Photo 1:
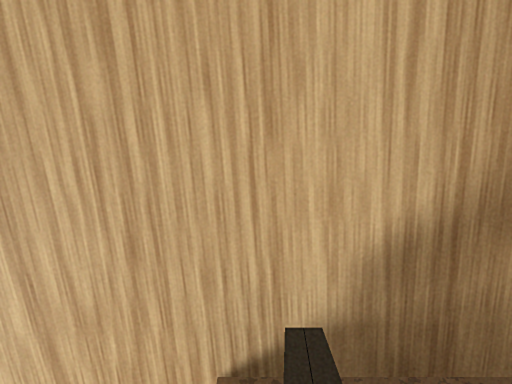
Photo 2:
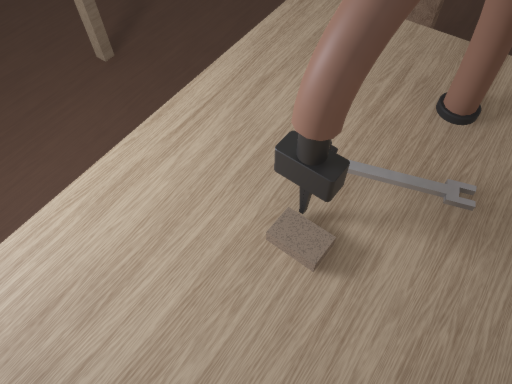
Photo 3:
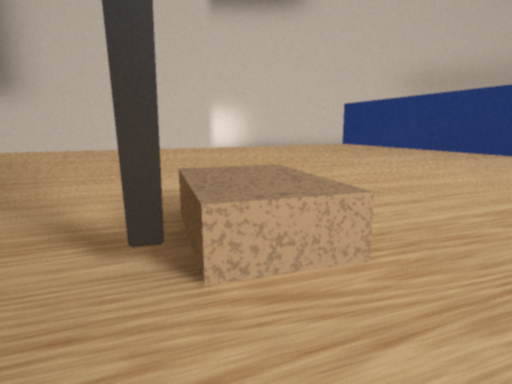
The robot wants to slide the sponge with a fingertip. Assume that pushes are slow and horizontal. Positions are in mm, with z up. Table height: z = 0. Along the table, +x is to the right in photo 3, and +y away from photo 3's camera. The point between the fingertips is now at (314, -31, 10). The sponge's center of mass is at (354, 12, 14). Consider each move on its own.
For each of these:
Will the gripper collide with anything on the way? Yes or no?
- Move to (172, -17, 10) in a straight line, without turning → No
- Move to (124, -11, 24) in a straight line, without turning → No
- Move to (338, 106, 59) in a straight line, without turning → Yes
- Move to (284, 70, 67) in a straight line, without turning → No
